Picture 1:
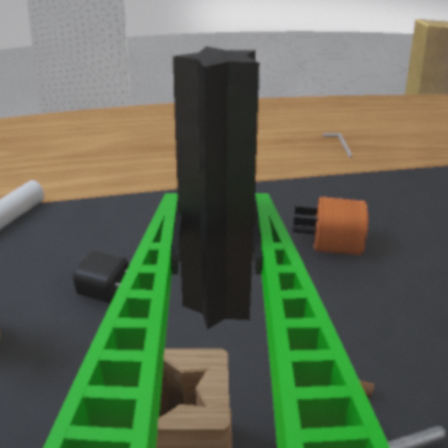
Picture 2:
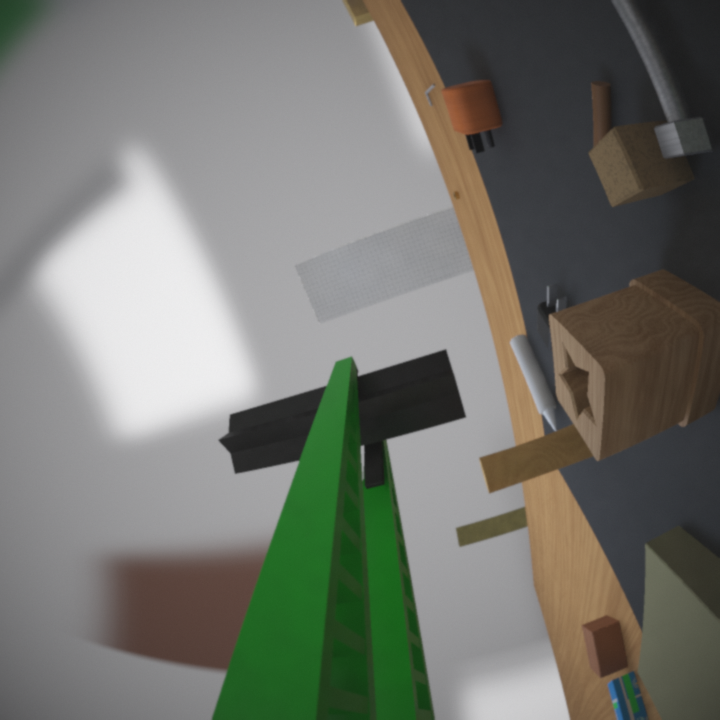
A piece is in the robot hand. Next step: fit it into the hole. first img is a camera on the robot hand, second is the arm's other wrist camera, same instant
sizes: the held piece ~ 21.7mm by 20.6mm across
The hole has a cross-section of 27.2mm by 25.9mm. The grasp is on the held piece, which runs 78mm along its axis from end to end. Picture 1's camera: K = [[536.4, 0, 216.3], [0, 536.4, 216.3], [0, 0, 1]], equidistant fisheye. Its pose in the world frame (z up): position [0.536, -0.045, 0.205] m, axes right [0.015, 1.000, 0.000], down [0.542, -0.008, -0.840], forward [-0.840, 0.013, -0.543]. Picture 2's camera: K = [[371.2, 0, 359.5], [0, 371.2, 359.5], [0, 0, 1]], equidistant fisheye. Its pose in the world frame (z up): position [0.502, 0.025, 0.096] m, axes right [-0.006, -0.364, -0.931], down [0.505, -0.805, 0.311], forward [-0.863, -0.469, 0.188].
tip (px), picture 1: (219, 306)
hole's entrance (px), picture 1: (174, 386)
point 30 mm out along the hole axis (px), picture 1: (168, 328)
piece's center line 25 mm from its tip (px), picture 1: (219, 239)
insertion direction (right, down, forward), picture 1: [0.00, 0.84, 0.54]
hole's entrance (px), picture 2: (576, 386)
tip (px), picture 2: (457, 385)
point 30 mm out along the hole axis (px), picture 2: (493, 416)
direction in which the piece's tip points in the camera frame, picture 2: [0.93, -0.29, -0.22]
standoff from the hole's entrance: 39 mm
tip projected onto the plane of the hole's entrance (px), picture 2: (572, 345)
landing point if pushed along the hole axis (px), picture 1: (218, 384)
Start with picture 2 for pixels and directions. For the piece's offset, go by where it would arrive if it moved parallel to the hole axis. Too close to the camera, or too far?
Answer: Too close.
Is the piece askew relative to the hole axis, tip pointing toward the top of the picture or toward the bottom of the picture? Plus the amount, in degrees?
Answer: 1° down
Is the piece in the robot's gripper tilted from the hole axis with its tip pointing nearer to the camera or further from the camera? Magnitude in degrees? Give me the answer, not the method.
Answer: 2° nearer
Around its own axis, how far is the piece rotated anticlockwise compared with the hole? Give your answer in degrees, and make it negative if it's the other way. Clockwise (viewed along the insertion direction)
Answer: 0
